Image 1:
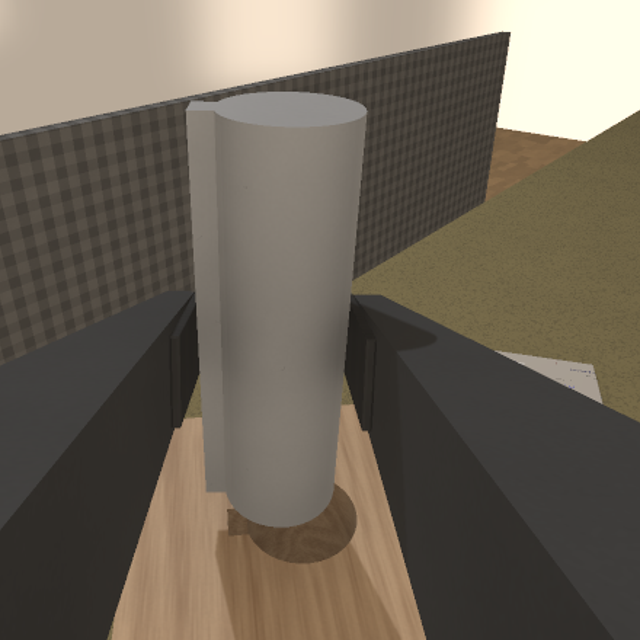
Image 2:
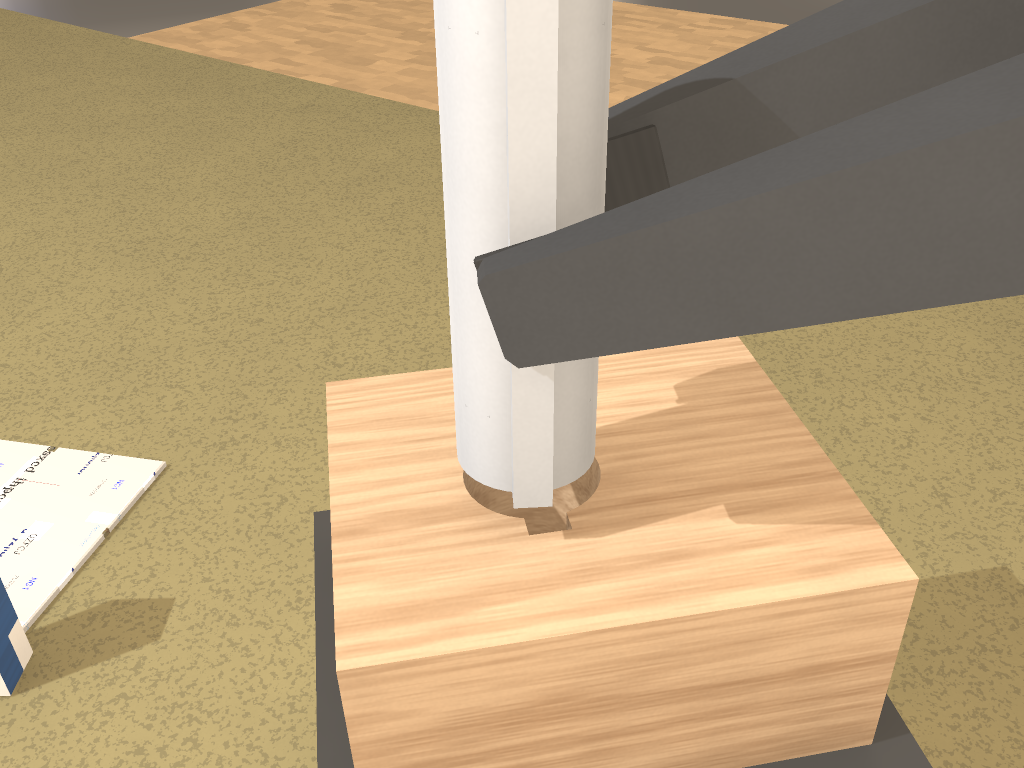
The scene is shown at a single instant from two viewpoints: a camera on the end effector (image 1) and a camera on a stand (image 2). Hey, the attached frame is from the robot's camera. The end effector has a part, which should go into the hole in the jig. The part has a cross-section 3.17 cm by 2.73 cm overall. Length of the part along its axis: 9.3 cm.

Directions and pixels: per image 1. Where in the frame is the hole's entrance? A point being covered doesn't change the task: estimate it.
[300, 515]
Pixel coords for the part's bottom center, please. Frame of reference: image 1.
[279, 482]
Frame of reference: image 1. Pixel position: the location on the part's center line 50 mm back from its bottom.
[284, 312]
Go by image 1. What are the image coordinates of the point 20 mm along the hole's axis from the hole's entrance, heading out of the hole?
[301, 456]
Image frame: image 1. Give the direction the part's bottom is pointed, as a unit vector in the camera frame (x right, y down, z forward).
[-0.02, 0.87, 0.49]
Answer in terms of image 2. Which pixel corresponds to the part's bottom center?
[525, 450]
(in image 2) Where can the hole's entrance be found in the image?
[531, 472]
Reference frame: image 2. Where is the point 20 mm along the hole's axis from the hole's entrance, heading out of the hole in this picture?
[530, 393]
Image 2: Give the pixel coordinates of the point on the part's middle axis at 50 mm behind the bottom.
[524, 211]
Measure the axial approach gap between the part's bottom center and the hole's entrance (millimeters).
10.0 mm
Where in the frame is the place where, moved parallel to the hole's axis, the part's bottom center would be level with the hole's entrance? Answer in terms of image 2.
[526, 489]
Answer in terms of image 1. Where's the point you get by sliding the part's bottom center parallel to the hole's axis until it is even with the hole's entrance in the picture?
[279, 510]
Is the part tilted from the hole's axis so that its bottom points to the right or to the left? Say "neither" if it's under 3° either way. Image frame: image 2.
neither
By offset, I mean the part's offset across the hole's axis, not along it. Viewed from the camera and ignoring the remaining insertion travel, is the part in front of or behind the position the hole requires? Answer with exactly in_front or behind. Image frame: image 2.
in_front
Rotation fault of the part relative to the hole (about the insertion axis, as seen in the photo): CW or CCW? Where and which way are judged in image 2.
CW
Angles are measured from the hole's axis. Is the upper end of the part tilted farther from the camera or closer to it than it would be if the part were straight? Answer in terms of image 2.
farther
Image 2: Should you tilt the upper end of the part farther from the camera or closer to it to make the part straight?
closer
